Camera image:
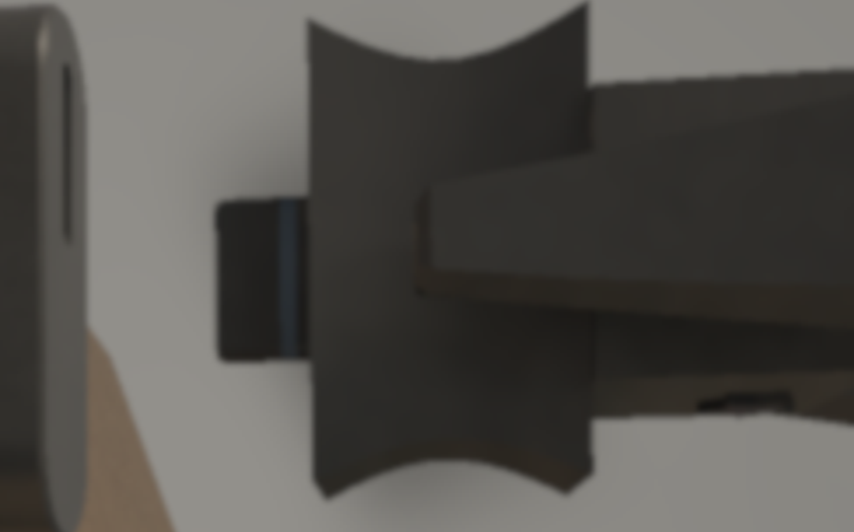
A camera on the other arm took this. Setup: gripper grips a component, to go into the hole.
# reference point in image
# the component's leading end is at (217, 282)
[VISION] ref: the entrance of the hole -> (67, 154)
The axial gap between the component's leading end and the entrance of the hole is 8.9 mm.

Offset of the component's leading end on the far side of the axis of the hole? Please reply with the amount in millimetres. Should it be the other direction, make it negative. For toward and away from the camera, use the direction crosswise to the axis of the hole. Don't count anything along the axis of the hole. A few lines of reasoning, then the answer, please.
Tip at (217, 282), hole at (67, 154)
Gap along the axis ≈ 8.9 mm
Pushed straight in, it lands at (93, 286)
Its miss has a component of 17.7 px away from the camera
Scale that way ≈ 3.18 px/mm
Offset = 17.7 / 3.18 = 5.6 mm
Answer: 5.6

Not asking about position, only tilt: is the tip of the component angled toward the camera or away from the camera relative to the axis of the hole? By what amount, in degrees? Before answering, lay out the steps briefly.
If it were straight, the component would be seen about 83° from end-on
It's seen about 83° from end-on
Its tail end leans 83 - 83 = 0°
Answer: 0°

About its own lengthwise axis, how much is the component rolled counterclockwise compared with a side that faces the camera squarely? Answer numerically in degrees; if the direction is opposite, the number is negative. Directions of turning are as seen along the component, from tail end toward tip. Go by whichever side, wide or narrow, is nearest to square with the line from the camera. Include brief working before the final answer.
Across its tip, its midline runs from (216, 206) to (217, 358)
Square to the camera, that would run from (213, 202) to (220, 360)
So it's rolled about 14° clockwise
Answer: -14

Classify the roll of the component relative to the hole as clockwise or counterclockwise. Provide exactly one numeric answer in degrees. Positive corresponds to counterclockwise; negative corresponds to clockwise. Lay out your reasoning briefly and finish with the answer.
Across its tip, its midline runs from (216, 206) to (217, 358)
Matched to the hole, that would run from (216, 206) to (217, 358)
So it's rolled about 0°
Answer: 0
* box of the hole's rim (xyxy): [62, 57, 72, 249]
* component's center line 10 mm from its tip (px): (359, 276)
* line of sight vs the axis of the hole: 77°
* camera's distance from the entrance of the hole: 9.9 cm
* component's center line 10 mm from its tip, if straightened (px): (359, 278)
